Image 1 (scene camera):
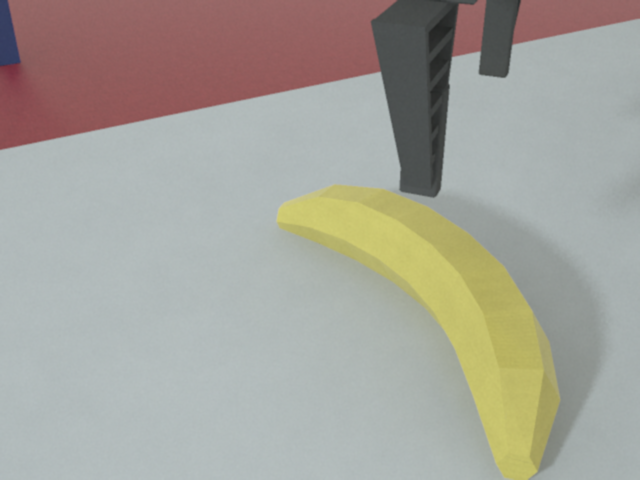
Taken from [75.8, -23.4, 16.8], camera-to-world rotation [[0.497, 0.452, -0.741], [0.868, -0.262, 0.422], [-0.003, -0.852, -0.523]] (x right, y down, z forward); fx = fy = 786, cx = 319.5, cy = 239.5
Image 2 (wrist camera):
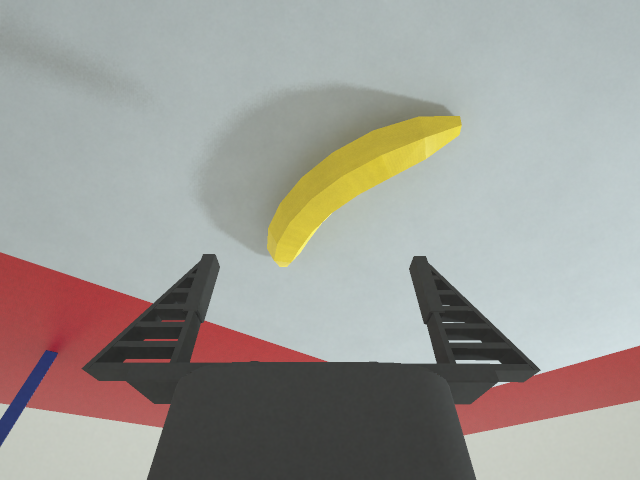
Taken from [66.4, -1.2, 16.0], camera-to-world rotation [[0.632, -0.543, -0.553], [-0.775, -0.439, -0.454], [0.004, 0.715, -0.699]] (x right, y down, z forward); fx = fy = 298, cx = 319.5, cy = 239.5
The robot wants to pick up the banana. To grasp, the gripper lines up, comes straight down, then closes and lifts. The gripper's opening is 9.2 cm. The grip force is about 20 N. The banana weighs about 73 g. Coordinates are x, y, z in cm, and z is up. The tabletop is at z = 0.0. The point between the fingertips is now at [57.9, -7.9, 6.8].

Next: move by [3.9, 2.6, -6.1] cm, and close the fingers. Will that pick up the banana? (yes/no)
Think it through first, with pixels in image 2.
Open fingertips: [233, 109] and [413, 112]
Their height above the table: 0.7 cm
Way in: a finger hits the banana at [423, 131].
Answer: no
